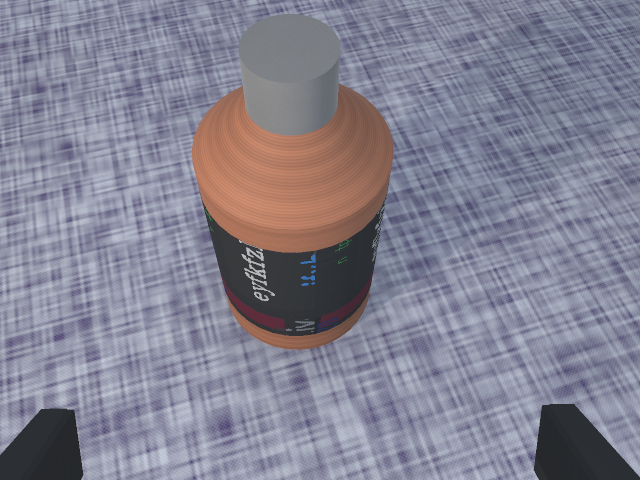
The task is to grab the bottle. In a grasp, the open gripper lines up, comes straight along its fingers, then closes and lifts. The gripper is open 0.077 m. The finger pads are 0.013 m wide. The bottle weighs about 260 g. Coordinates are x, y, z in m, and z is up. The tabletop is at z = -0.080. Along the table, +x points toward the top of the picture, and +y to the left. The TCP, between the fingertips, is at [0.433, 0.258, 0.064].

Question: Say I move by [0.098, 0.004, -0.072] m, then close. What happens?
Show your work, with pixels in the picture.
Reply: Open fingertips: [191, 211] and [409, 210]
Their height above the table: 0.072 m
Way in: clear.
The fingers overlap it by 0.033 m from their tips.
Width at the pads: 0.064 m
Once gripped, the pads press on it about 10° from head-on.
Weight: about 260 g
Center of mass: [295, 213]
The pads can hold that.
Answer: It's held firmly, and lifts cleanly.

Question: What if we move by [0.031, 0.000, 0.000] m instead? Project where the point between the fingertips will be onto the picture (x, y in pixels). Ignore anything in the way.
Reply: [311, 276]
